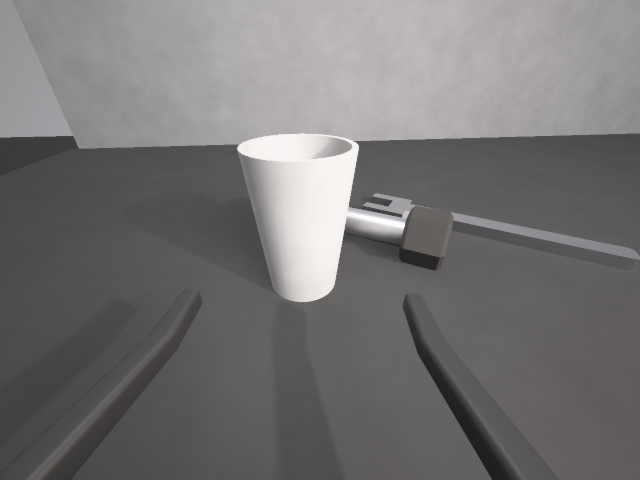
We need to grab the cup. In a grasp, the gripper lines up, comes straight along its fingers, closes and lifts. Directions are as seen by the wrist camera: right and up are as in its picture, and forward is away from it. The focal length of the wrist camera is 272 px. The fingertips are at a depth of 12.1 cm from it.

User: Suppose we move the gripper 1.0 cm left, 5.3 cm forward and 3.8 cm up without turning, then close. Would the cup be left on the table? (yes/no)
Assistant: no

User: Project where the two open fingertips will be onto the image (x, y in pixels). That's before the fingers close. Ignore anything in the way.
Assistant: [221, 221] and [362, 223]

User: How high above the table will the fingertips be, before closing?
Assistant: 5.2 cm

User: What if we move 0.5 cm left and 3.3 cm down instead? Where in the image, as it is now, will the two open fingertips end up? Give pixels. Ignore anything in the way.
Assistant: [189, 372] and [392, 377]

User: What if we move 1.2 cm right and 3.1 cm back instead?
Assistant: [197, 316] and [469, 322]
